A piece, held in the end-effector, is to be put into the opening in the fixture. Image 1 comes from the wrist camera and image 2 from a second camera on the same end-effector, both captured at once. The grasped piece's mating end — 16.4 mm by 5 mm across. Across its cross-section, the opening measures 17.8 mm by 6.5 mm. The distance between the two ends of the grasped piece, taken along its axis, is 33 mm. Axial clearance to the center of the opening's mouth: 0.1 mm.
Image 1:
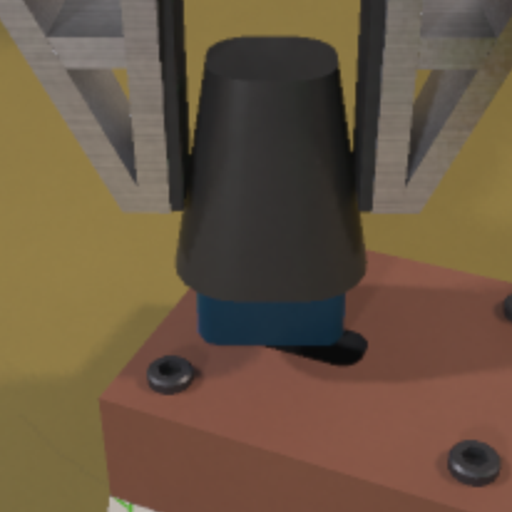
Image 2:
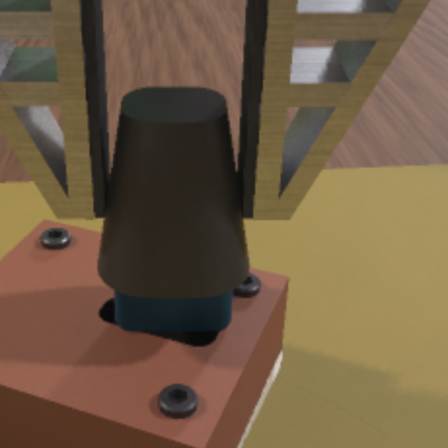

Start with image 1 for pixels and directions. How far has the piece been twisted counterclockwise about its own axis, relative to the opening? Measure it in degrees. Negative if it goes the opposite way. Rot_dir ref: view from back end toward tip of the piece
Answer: 23
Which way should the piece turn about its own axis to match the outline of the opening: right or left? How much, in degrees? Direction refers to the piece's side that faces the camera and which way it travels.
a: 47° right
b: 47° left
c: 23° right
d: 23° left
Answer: d
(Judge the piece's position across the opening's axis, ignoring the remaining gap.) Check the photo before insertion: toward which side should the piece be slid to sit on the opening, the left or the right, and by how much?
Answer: The right, 2 mm
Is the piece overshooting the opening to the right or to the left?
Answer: left
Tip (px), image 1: (270, 331)
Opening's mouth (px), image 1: (289, 333)
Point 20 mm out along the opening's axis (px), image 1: (292, 179)
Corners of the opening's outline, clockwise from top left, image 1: (229, 299), (374, 336), (355, 371), (205, 330)
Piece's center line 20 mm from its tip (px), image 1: (271, 177)
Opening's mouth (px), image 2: (158, 320)
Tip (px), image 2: (173, 320)
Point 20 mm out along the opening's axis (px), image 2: (157, 198)
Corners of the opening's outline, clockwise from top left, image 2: (112, 293), (225, 322), (209, 351), (92, 318)
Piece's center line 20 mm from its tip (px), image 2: (173, 198)
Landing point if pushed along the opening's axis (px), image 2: (173, 321)
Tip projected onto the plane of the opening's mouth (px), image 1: (270, 332)
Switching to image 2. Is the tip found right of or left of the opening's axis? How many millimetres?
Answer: 2 mm right
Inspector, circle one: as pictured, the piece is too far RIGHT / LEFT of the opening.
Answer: Right
